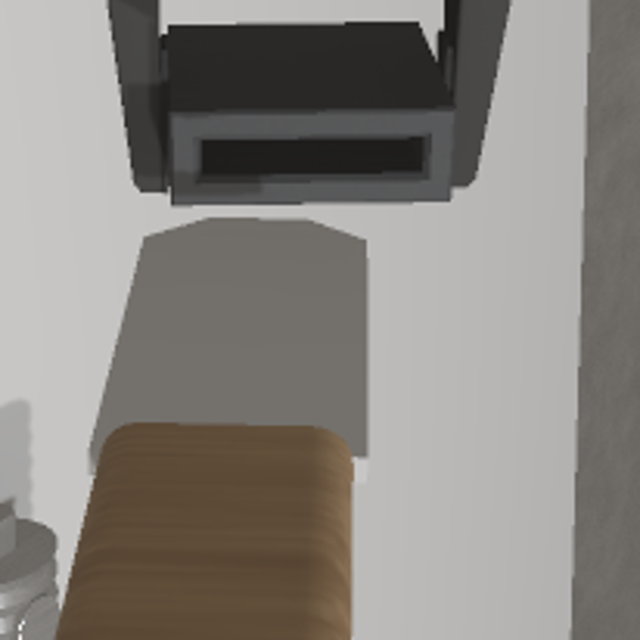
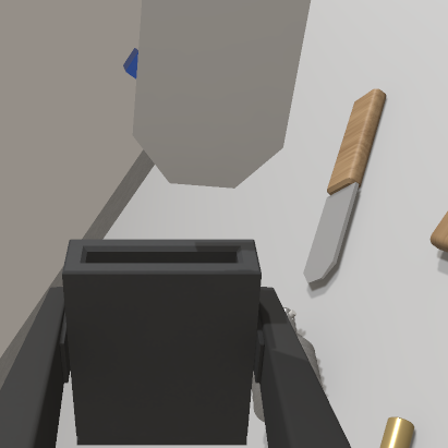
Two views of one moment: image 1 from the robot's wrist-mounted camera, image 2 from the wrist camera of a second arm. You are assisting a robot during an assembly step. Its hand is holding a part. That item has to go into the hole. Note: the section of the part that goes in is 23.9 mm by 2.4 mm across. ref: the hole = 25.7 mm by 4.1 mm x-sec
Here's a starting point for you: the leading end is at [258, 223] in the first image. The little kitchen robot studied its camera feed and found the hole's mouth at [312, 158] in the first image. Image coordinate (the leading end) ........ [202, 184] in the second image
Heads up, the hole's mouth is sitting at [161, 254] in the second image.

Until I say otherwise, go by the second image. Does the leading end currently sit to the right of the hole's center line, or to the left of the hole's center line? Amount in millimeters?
6.5 mm right

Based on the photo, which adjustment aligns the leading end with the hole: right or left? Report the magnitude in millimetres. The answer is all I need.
6.5 mm left

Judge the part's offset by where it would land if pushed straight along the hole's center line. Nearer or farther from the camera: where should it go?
nearer

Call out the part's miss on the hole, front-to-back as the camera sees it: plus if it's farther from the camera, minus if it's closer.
+3.9 mm

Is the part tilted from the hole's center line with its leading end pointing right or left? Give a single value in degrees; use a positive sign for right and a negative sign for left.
-5
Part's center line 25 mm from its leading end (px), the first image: [247, 309]
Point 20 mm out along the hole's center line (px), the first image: [324, 216]
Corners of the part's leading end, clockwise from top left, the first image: [209, 217], [307, 218], [306, 229], [209, 227]
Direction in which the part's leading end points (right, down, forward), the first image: [0.08, -0.53, 0.84]
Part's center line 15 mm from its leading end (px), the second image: [213, 96]
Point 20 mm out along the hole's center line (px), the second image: [161, 144]
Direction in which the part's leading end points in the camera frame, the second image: [-0.09, 0.85, 0.52]
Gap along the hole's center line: 11.3 mm
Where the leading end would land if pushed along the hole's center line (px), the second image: [200, 243]
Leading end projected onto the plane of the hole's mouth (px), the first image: [253, 190]
